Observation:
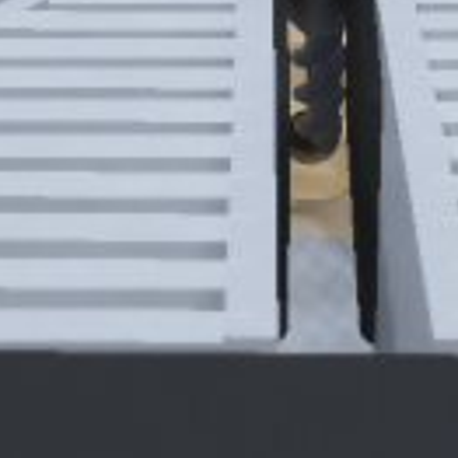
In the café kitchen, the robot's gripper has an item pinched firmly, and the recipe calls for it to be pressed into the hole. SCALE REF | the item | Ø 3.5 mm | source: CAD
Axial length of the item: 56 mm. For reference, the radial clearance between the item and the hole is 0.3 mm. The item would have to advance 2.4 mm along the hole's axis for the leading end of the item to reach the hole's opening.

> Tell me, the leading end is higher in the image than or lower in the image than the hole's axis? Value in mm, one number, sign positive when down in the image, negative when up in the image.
-0.4

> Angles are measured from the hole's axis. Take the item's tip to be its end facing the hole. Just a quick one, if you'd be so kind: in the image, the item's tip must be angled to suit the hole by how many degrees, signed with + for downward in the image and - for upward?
-18°

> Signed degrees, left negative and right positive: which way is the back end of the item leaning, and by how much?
-2°

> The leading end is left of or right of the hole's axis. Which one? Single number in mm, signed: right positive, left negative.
0.5

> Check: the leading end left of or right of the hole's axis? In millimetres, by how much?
0.5 mm right
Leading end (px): [318, 134]
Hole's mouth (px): [310, 137]
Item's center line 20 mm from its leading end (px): [317, 59]
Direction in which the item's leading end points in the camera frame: [0.06, 0.34, 0.94]
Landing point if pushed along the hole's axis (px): [317, 132]
